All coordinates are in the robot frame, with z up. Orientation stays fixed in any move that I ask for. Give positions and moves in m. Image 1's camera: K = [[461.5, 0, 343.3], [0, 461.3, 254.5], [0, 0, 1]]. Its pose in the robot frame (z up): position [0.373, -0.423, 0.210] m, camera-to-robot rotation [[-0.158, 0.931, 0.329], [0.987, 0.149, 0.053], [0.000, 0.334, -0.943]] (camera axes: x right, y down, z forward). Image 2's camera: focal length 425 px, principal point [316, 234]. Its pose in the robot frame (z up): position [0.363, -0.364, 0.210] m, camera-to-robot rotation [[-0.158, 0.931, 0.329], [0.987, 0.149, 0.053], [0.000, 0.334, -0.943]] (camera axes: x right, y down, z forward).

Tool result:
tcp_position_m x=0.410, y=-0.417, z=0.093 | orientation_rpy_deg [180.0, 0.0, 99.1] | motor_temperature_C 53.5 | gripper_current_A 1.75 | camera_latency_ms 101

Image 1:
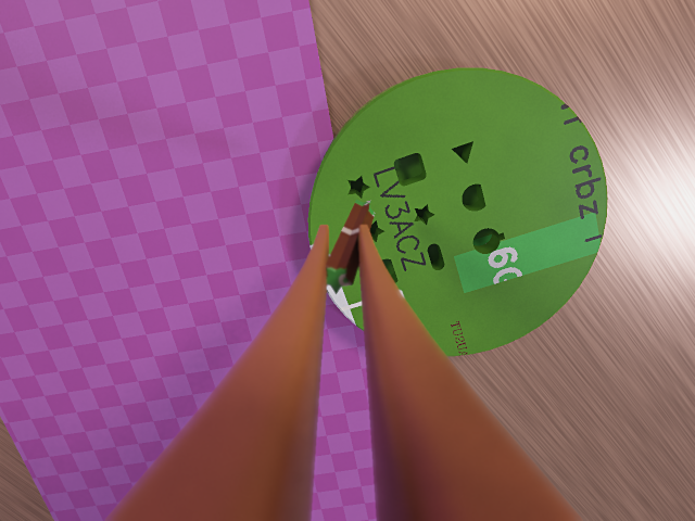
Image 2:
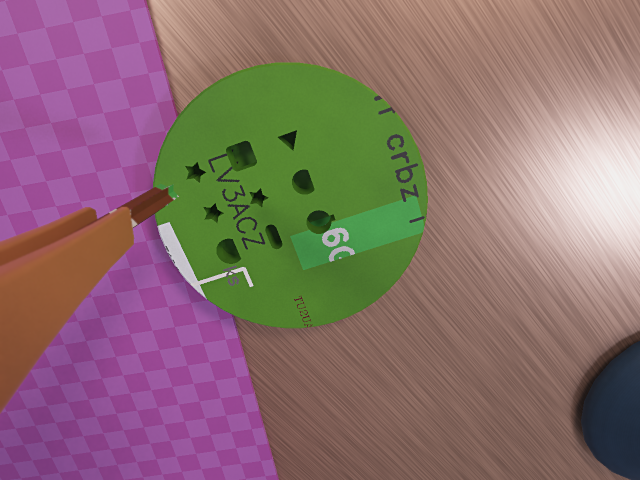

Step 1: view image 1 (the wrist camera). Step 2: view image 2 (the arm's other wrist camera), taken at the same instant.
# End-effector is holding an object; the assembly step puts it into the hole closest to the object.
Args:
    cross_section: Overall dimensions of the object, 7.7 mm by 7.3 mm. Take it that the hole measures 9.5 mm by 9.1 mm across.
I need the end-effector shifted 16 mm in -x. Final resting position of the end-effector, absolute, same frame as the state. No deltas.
x=0.394, y=-0.417, z=0.093
